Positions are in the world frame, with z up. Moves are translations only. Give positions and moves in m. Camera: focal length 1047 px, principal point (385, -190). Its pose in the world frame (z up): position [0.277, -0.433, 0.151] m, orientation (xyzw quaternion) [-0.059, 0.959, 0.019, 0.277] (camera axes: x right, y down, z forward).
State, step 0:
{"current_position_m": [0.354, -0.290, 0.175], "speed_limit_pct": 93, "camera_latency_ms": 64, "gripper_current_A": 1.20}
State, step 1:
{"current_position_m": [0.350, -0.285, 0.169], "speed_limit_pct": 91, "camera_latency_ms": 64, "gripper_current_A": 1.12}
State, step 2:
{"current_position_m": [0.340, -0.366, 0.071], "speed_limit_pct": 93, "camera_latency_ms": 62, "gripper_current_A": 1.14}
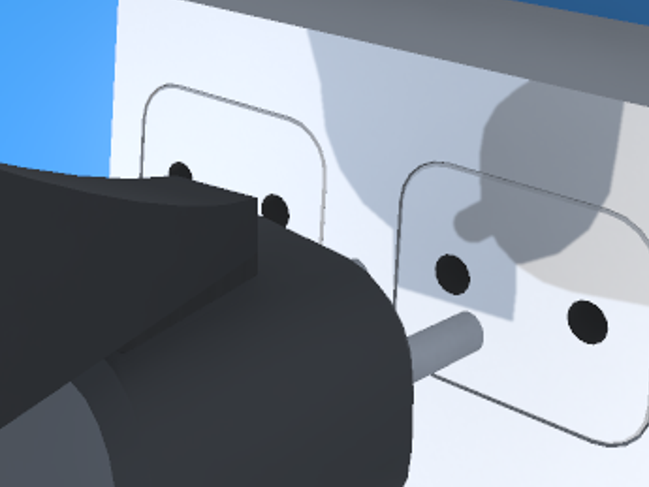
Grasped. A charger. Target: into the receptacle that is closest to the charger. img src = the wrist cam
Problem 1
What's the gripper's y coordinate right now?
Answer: -0.366

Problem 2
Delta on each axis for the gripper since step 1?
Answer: [-0.010, -0.081, -0.098]

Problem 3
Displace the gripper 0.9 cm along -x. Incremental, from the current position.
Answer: [-0.009, 0.000, 0.000]

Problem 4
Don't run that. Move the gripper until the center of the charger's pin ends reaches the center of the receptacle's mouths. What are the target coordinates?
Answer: [0.332, -0.364, 0.058]
